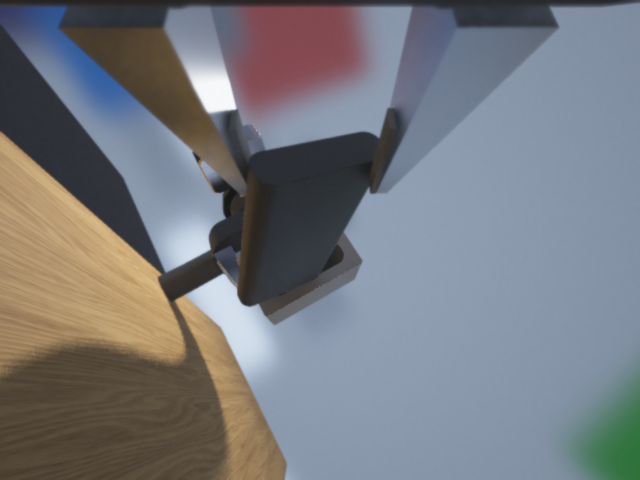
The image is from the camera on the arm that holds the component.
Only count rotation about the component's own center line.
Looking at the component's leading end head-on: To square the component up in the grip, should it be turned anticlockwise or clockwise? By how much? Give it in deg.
anticlockwise, 29°
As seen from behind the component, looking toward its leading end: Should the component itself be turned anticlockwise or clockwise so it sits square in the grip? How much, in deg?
clockwise, 29°
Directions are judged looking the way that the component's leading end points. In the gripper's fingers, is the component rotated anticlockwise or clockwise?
anticlockwise
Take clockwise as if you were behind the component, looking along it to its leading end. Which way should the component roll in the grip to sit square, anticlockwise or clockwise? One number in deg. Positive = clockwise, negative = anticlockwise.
+29
